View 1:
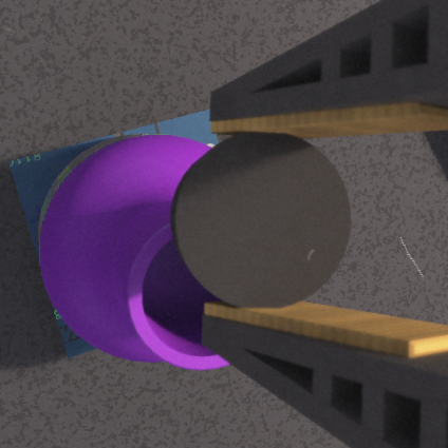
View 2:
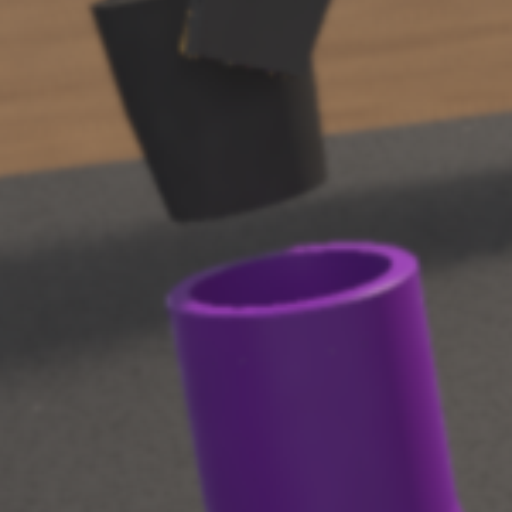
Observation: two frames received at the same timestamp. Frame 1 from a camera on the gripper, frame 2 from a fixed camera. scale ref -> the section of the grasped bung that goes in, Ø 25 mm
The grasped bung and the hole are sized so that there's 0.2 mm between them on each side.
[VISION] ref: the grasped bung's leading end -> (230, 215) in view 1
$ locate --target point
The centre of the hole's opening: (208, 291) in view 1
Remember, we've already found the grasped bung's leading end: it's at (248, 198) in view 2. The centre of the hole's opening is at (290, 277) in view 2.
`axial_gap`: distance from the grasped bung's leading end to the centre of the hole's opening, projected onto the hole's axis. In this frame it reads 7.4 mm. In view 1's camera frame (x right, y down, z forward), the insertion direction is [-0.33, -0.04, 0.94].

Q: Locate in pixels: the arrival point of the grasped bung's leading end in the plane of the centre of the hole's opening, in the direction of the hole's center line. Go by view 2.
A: (258, 253)

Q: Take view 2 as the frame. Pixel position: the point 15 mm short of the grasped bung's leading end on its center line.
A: (218, 87)

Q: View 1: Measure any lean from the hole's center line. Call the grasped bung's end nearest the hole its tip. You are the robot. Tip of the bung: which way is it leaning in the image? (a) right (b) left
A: a

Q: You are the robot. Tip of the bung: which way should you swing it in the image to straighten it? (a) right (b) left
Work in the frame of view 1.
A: b

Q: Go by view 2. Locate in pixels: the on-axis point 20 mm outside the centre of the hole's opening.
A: (262, 121)

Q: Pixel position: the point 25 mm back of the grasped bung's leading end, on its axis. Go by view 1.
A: (259, 218)

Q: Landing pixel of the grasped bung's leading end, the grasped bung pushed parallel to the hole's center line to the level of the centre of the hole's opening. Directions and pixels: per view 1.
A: (220, 211)

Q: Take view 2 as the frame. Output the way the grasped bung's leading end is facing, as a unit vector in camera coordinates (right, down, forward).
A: [0.27, 0.96, 0.07]

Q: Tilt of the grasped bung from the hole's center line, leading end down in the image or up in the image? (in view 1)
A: Down

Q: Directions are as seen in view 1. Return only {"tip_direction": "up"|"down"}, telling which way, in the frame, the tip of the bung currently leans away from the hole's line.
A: {"tip_direction": "down"}

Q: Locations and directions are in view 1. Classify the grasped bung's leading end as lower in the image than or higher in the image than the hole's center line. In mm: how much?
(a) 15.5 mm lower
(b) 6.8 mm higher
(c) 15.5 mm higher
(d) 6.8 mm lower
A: c

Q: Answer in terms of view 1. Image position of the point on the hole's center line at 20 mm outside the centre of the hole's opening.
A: (233, 315)
